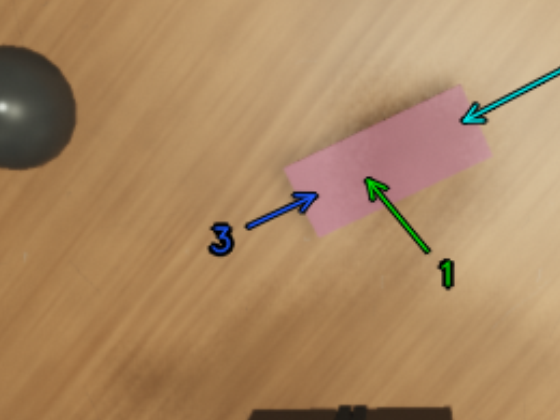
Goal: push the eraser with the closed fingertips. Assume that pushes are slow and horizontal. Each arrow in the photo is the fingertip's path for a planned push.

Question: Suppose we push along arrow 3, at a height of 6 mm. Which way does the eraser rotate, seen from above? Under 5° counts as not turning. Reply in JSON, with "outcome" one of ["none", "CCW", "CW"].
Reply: {"outcome": "none"}
